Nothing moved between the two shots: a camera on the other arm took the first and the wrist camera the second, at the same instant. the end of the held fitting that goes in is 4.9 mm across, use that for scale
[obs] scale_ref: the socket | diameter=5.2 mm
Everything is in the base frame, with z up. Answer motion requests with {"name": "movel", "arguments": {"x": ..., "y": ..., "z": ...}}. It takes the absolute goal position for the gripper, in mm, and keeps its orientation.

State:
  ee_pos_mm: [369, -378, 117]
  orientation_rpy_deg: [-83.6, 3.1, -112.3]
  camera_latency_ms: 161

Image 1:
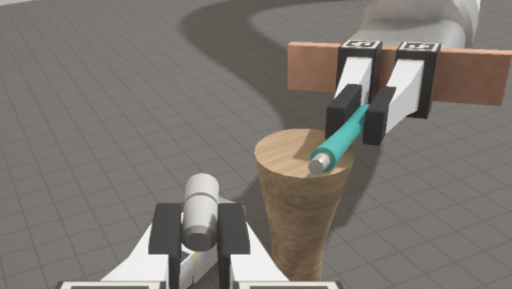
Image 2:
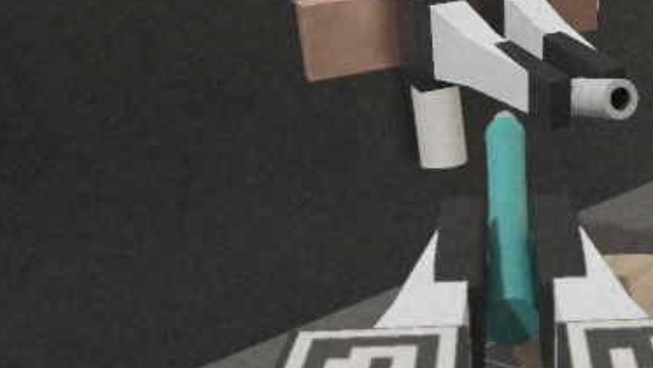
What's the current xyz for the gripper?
[369, -378, 117]
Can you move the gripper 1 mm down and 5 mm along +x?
{"name": "movel", "arguments": {"x": 374, "y": -378, "z": 116}}
